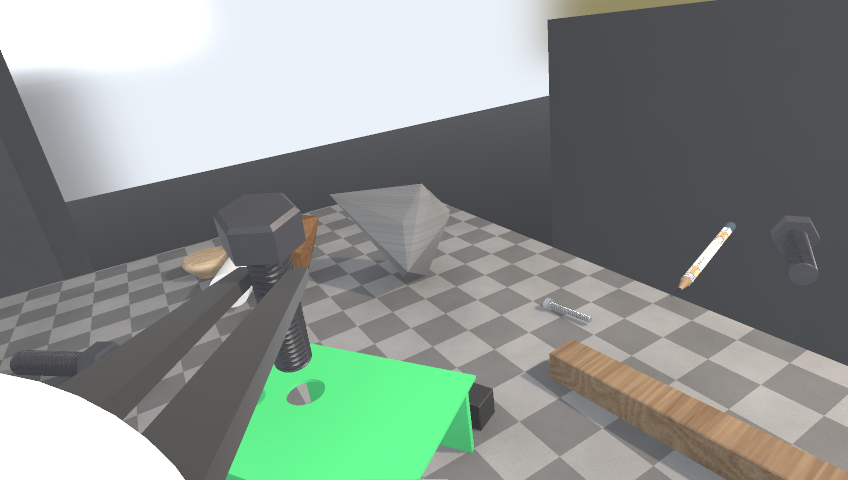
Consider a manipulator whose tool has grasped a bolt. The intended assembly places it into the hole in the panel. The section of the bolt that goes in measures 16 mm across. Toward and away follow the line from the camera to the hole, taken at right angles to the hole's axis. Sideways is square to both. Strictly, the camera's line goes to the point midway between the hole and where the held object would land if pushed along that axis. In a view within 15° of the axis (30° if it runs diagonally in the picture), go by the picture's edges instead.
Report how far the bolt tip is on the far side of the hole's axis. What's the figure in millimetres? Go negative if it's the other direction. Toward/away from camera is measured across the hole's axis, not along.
-2.7
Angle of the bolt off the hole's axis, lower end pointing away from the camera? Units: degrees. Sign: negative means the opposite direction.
13
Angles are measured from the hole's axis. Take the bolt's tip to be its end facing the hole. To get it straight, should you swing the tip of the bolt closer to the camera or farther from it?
closer
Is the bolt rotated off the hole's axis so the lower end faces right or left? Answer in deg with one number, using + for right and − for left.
-1
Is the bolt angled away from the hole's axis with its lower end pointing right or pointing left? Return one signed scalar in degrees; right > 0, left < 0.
-1
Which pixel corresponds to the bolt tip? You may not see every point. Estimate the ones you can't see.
[293, 358]
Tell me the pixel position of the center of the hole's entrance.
[305, 391]
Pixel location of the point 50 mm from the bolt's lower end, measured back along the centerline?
[269, 262]
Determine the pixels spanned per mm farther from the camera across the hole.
1.4
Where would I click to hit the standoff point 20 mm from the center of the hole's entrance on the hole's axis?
[295, 353]
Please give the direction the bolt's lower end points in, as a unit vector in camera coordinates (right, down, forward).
[0.01, 0.82, 0.57]
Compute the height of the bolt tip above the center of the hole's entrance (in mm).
19.8 mm
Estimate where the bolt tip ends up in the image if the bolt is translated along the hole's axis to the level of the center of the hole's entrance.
[303, 396]
